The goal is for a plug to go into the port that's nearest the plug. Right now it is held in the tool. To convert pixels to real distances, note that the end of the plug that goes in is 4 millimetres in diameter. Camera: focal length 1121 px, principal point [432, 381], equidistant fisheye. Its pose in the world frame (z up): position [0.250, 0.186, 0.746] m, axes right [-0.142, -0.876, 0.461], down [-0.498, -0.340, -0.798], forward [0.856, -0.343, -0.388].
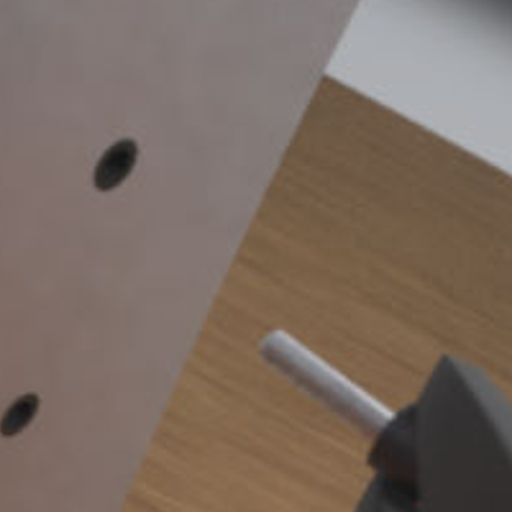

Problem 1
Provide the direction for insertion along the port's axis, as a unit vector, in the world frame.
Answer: [0.59, 0.80, 0.00]

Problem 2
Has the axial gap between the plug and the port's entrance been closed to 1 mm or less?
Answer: No

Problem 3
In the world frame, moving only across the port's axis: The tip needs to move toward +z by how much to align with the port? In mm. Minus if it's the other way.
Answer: 6
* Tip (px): [267, 342]
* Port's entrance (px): [115, 165]

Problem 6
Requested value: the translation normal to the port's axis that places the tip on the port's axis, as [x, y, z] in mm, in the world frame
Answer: [1.4, -1.1, 5.9]
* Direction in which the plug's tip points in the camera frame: [-0.79, -0.57, 0.23]
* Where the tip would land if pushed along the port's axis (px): [89, 207]
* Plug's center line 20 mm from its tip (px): [405, 444]

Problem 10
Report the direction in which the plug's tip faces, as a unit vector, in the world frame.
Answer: [0.59, 0.80, 0.00]
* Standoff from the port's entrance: 30 mm
